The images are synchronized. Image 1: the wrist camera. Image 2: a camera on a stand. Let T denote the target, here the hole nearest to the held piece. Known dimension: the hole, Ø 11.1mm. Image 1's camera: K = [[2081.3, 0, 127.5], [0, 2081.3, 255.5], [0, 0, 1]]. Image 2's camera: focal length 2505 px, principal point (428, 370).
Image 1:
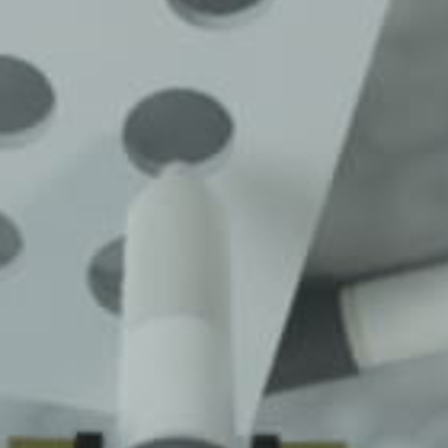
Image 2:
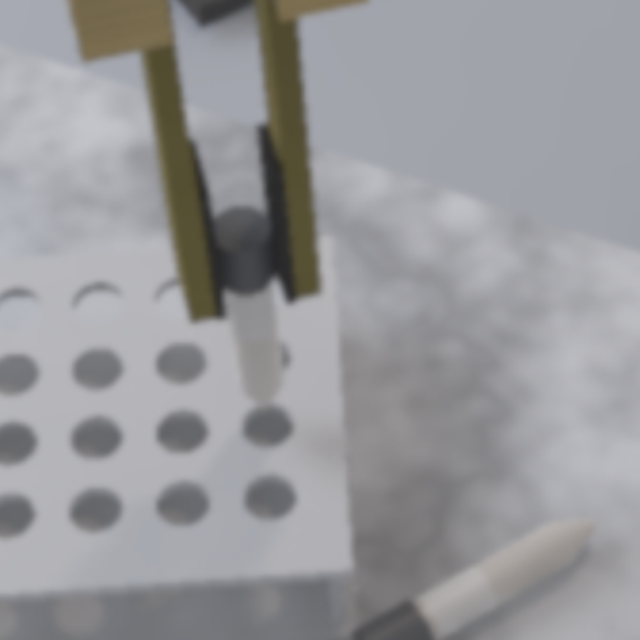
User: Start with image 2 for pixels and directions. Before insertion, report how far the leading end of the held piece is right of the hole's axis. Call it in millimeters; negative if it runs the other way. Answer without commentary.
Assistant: -0.1
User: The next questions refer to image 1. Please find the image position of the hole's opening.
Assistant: (178, 136)
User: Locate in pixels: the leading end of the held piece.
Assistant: (178, 171)
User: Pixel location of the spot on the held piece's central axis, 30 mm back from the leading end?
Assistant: (177, 377)
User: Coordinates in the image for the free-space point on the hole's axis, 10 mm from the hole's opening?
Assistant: (178, 195)
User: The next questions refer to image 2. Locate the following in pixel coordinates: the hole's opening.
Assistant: (267, 426)
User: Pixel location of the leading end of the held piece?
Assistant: (264, 404)
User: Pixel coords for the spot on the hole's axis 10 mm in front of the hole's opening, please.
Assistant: (264, 398)
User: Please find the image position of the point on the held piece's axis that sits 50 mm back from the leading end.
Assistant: (243, 251)
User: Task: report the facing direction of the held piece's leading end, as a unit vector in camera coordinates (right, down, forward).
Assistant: [0.03, 0.59, 0.81]
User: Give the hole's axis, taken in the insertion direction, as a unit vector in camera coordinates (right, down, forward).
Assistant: [0.02, 0.59, 0.81]
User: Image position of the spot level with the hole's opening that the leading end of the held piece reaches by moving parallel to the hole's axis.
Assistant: (266, 423)
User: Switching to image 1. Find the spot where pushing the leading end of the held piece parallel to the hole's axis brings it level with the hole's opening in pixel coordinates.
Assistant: (178, 130)
